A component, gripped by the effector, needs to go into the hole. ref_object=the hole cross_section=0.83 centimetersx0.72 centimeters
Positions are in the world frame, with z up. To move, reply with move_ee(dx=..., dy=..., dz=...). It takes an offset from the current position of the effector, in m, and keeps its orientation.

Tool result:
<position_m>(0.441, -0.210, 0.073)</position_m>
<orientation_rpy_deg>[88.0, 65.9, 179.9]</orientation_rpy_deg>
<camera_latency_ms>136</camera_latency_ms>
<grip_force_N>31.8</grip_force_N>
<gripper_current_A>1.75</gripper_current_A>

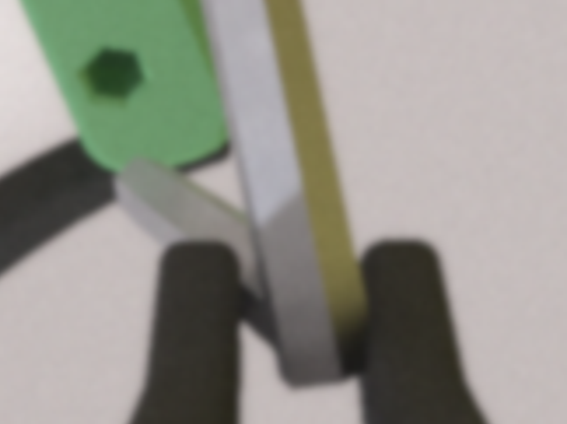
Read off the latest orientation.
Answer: [88.0, 65.9, 179.9]
